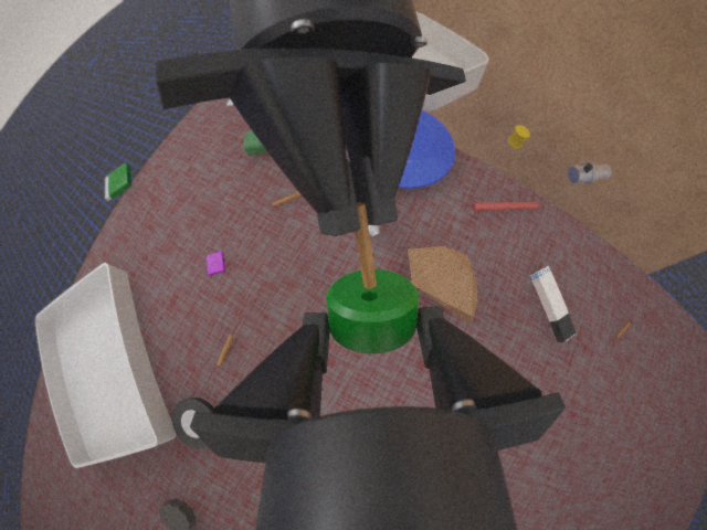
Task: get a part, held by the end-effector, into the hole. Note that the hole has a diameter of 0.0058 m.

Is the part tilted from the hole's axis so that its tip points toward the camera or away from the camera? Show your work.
If it were straight, the part would be seen about 59° from end-on
It's seen about 56° from end-on
Its back end leans 59 - 56 = 3° toward the camera, so its tip points away from the camera
Final answer: away

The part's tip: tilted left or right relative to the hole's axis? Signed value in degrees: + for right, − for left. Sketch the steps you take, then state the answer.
Tip at (370, 285)
20 mm back along its center line: (361, 231)
If it were straight, that would be at (368, 229)
The difference has a component of 6.6 px left
At about 3.3 px/mm, that's 6.6 / 3.3 = 2.0 mm
Its back end leans asin(2.0 / 20) = 6° that way, so its tip points right
Final answer: 6

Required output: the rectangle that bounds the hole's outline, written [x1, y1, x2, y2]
[361, 291, 377, 300]

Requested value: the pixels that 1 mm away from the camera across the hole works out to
1.6

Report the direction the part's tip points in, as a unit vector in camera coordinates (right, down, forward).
[0.15, 0.85, 0.50]

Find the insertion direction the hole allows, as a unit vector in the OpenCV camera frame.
[0.05, 0.89, 0.45]

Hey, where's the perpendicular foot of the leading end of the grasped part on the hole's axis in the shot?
(369, 286)

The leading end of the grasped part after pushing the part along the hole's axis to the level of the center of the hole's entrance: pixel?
(370, 295)
